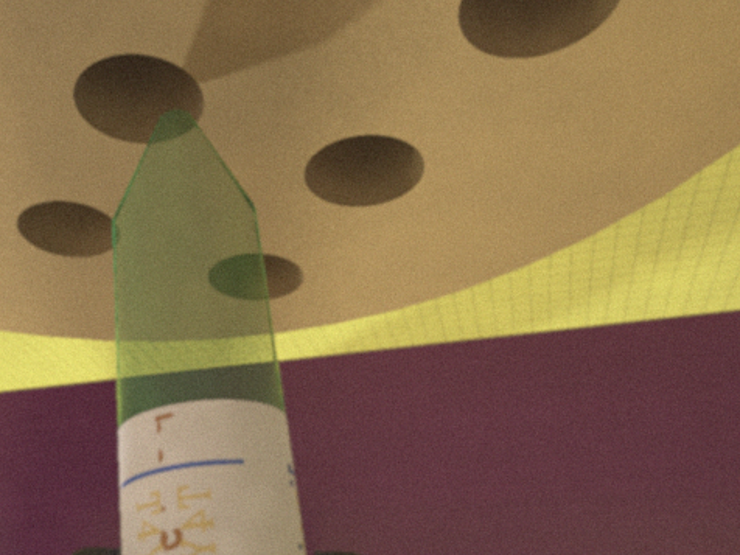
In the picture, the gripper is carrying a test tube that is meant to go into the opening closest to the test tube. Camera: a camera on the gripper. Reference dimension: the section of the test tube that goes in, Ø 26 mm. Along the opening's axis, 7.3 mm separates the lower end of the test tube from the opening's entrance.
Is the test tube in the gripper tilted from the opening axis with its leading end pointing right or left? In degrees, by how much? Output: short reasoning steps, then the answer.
Leading end at (176, 120)
50 mm back along its center line: (196, 361)
If it were straight, that would be at (158, 357)
The difference has a component of 38.7 px right
At about 6.19 px/mm, that's 38.7 / 6.19 = 6.3 mm
Its back end leans asin(6.3 / 50) = 7° that way, so its leading end points left
Final answer: 7° left
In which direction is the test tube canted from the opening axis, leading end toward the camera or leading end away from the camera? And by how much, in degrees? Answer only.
1° toward
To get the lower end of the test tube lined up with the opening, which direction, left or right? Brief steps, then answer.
Leading end at (176, 120), opening at (138, 101)
Gap along the axis ≈ 7.3 mm
Pushed straight in, it lands at (178, 92)
Its miss has a component of 38.2 px right
Scale that way ≈ 4.97 px/mm
Offset = 38.2 / 4.97 = 7.7 mm
Final answer: Left
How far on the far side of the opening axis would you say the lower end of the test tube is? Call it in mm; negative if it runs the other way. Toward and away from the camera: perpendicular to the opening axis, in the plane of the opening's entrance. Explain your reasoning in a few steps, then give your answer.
Leading end at (176, 120), opening at (138, 101)
Gap along the axis ≈ 7.3 mm
Pushed straight in, it lands at (178, 92)
Its miss has a component of 13.1 px toward the camera
Scale that way ≈ 3.4 px/mm
Offset = 13.1 / 3.4 = 3.9 mm
Final answer: -3.9
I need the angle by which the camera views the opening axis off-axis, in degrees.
48
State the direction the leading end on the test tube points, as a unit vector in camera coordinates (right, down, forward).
[-0.08, -0.86, 0.51]
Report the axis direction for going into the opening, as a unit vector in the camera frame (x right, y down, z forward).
[0.04, -0.84, 0.54]
